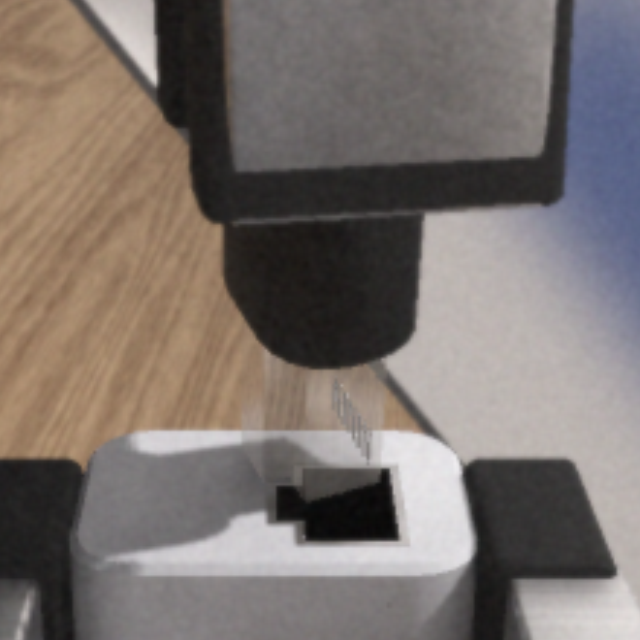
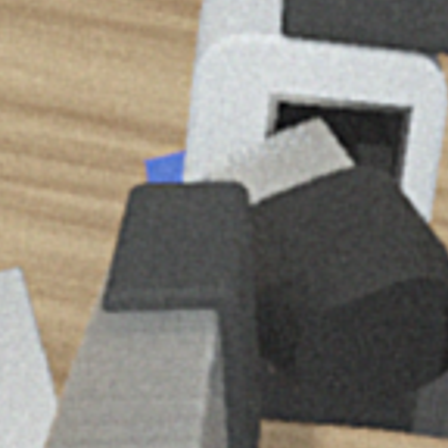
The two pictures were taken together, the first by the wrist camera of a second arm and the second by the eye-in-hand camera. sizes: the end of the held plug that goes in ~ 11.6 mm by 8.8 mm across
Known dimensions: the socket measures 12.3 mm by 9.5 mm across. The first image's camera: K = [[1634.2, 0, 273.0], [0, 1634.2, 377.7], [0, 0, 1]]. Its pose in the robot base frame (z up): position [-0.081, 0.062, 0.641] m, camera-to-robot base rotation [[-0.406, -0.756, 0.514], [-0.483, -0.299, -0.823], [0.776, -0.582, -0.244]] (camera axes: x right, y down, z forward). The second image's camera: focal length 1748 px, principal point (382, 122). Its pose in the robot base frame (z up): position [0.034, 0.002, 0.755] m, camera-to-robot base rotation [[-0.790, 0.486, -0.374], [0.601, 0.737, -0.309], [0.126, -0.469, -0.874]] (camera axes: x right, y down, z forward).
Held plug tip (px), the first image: (314, 449)
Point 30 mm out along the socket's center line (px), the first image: (356, 138)
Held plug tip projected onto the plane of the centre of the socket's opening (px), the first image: (314, 469)
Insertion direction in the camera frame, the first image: [0.00, 0.92, 0.40]
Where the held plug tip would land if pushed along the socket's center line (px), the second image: (270, 160)
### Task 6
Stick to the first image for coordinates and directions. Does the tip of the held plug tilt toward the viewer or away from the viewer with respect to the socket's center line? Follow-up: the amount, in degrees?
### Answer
Away, 15 degrees
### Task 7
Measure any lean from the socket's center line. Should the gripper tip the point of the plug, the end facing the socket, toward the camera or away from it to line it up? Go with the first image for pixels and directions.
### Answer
Toward the camera
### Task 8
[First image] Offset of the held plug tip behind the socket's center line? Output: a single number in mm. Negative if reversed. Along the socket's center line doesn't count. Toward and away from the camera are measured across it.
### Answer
5.9
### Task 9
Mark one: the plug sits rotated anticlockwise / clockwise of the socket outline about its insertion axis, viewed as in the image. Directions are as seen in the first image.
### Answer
anticlockwise
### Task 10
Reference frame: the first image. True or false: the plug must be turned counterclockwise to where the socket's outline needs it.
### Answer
False
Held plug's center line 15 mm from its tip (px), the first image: (318, 304)
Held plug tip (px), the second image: (270, 168)
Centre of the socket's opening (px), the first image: (349, 503)
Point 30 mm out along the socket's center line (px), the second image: (349, 290)
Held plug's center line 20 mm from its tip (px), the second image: (332, 266)
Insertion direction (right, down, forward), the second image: [-0.06, -0.39, 0.92]
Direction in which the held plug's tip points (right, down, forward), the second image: [-0.32, -0.39, 0.86]
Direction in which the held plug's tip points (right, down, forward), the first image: [0.00, 0.78, 0.63]
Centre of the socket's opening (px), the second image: (336, 141)
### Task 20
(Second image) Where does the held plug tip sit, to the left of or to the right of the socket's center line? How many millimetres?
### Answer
Left, 6.4 mm
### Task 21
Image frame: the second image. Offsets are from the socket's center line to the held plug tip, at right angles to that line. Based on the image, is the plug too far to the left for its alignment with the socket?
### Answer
Yes
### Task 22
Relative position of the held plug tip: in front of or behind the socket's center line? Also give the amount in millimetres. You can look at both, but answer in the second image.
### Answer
Behind, 1.7 mm
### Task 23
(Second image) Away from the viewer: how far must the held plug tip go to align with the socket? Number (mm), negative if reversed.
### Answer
-1.7
